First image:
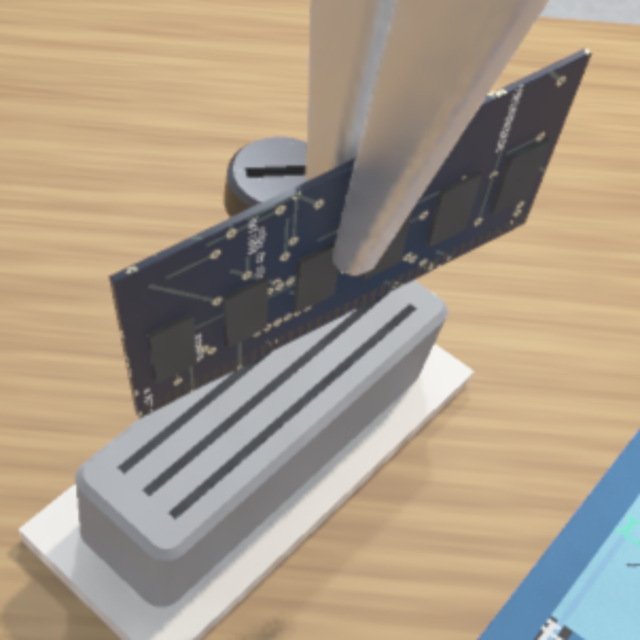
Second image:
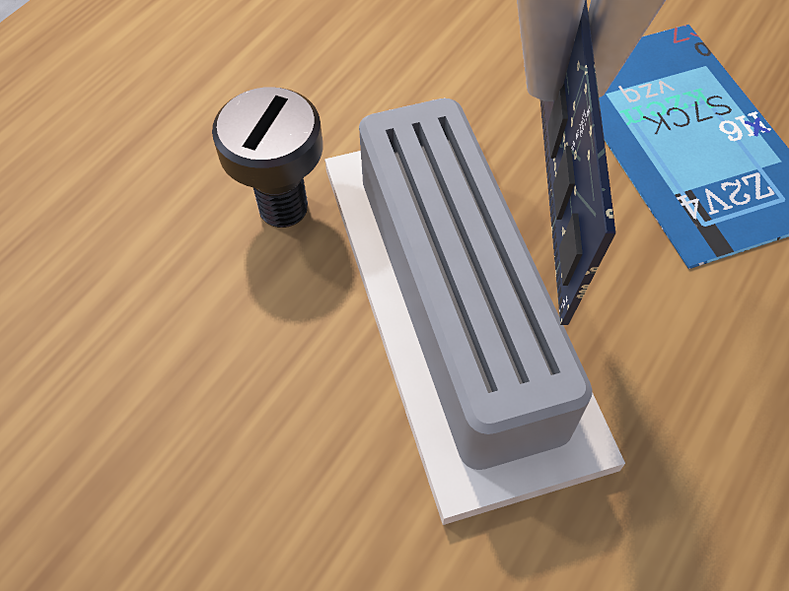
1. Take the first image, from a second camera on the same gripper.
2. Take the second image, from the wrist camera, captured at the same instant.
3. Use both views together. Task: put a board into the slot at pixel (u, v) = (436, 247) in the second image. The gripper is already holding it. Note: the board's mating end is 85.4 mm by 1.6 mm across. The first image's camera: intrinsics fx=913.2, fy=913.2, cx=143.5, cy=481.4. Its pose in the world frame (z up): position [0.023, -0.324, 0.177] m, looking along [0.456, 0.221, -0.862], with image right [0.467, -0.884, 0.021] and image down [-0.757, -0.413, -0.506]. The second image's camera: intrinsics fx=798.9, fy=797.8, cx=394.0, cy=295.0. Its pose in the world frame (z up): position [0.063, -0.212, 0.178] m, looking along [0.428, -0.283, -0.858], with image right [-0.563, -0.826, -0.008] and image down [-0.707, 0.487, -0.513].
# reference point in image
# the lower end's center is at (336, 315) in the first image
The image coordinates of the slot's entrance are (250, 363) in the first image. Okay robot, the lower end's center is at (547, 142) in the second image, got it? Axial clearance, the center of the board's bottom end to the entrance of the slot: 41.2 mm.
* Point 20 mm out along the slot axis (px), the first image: (262, 307)
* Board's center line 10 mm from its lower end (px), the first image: (341, 281)
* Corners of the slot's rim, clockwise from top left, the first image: (120, 464), (357, 271), (364, 276), (128, 471)
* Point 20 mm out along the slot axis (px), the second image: (439, 200)
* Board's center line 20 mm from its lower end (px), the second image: (564, 83)
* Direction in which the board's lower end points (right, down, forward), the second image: [0.01, 0.40, 0.92]
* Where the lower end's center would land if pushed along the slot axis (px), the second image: (522, 248)
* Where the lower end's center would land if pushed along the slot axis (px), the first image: (299, 435)

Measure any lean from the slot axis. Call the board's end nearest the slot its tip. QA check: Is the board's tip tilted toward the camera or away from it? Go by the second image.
The tip is tilted 7° away from the camera.

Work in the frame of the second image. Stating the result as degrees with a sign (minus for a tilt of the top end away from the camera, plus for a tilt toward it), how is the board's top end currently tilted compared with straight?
+7°

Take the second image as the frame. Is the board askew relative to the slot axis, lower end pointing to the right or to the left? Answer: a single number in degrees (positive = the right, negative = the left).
-1

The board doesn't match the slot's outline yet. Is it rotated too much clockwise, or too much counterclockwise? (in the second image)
It's rotated too much clockwise.

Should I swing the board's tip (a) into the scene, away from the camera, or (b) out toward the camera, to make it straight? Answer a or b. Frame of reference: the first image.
b

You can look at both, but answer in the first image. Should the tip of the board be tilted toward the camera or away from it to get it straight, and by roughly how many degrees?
Toward the camera, 5°

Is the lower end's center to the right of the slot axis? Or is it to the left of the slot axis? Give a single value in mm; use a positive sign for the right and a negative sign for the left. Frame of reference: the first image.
15.0

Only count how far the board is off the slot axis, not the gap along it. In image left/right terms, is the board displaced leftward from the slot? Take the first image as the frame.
No
